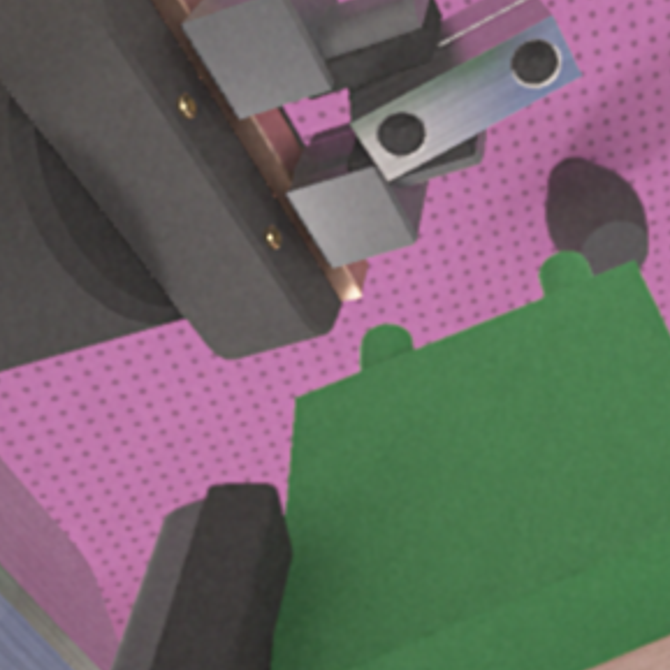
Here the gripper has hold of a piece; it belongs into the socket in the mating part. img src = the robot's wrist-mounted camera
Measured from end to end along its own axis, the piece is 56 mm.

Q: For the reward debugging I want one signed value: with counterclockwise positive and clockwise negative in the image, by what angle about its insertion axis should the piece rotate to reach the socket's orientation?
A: 6°
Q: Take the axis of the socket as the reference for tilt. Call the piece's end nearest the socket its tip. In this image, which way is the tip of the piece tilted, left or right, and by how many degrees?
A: Right, 3 degrees
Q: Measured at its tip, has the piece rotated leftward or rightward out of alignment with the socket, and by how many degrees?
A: Rightward, 3°
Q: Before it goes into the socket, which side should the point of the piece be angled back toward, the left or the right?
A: It should be angled back toward the left.
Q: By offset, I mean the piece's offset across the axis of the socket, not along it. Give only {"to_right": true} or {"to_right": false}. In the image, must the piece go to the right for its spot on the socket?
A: {"to_right": true}
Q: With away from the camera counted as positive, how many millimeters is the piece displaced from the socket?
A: 14.2 mm
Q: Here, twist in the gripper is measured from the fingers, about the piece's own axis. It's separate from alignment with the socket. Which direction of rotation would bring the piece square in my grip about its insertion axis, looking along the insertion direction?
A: Clockwise
